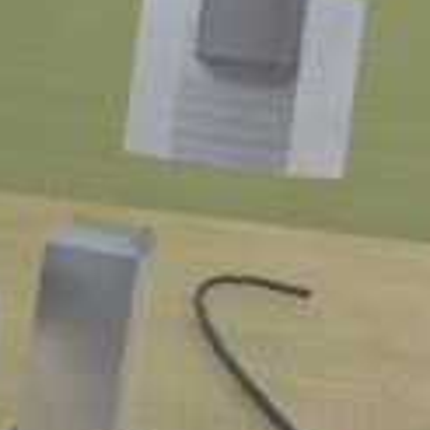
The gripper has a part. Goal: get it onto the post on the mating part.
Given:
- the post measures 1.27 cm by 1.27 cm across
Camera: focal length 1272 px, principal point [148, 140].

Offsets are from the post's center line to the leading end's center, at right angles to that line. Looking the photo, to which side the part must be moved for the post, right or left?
Left

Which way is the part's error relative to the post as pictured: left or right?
Right

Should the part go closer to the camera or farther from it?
Closer

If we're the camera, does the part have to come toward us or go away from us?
toward us

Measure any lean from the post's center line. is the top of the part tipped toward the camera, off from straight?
no

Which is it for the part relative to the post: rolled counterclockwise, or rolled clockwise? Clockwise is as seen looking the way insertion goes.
counterclockwise

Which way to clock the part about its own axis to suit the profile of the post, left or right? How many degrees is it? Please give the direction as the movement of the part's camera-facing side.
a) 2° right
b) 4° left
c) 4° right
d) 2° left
b
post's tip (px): [104, 226]
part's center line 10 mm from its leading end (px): [240, 92]
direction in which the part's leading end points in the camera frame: [-0.13, 0.99, 0.01]
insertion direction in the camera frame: [-0.15, 0.98, 0.11]
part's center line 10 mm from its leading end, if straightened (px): [242, 93]
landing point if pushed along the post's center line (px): [221, 229]
